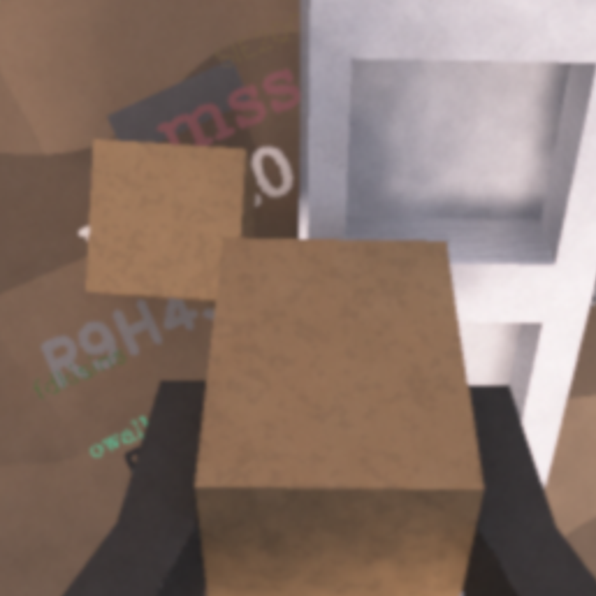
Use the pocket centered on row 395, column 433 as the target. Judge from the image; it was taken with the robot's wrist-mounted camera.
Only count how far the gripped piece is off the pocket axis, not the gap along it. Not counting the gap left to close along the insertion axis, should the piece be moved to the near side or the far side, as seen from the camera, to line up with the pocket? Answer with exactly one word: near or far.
far

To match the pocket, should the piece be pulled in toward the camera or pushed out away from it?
Pushed out

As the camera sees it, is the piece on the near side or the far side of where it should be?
the near side

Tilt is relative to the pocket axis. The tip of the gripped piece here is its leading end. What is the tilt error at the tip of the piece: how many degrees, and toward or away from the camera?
4° toward the camera

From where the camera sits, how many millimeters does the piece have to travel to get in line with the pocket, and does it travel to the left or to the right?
17 mm, to the right

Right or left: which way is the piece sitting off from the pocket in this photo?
left

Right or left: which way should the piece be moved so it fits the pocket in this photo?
right
